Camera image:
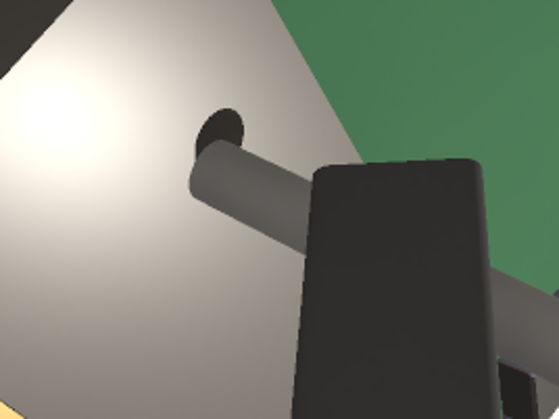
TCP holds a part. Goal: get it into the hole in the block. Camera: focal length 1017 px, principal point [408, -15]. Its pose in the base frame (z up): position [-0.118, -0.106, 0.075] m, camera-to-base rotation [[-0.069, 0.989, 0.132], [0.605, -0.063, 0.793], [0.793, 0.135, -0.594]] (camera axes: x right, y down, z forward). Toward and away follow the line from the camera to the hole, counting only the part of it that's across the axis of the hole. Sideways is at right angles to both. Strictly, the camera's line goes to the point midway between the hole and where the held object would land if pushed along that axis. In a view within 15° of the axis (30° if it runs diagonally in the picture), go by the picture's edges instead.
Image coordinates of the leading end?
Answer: [211, 169]
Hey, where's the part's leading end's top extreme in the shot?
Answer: [225, 140]
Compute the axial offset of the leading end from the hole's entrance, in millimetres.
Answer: 2.8
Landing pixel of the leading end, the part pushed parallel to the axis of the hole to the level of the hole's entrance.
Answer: [186, 159]
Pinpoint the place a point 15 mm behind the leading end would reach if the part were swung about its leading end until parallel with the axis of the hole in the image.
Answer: [367, 233]
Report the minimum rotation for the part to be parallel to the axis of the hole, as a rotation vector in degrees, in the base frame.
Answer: [4, -6, 0]
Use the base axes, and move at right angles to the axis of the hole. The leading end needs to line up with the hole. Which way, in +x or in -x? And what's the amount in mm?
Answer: 0.7 mm -x
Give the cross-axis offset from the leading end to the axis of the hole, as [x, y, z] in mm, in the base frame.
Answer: [-0.7, 3.6, -0.2]
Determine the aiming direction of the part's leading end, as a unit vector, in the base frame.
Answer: [-0.17, -0.13, -0.98]
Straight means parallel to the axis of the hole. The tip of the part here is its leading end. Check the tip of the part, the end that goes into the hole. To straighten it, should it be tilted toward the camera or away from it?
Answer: Away from it
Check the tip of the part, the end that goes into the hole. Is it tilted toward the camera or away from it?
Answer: Toward the camera
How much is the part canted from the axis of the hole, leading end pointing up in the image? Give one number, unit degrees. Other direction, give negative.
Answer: 4
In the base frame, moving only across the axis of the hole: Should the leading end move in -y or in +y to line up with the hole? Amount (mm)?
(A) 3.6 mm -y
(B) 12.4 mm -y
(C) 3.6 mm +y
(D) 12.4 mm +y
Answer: C
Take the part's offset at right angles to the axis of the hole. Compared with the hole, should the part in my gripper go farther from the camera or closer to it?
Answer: It should go farther from the camera.
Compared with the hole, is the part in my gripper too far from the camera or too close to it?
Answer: It's too close to the camera.
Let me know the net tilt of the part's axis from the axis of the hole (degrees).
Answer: 7
